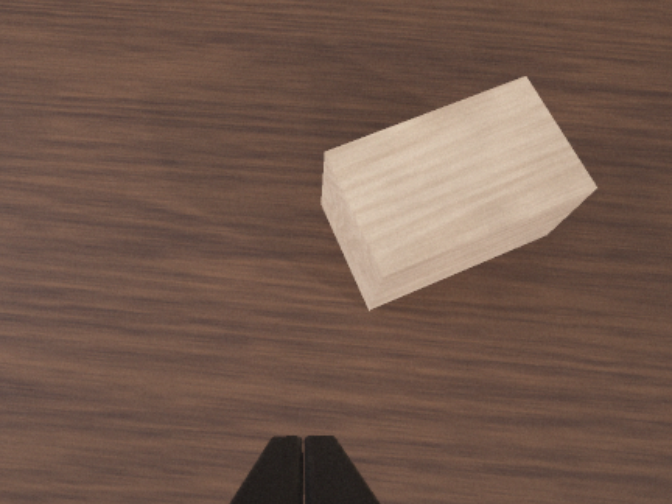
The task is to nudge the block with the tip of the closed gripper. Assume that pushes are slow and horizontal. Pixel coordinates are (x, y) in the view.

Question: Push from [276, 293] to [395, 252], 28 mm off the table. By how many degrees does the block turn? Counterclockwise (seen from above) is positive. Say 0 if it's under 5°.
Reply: 12
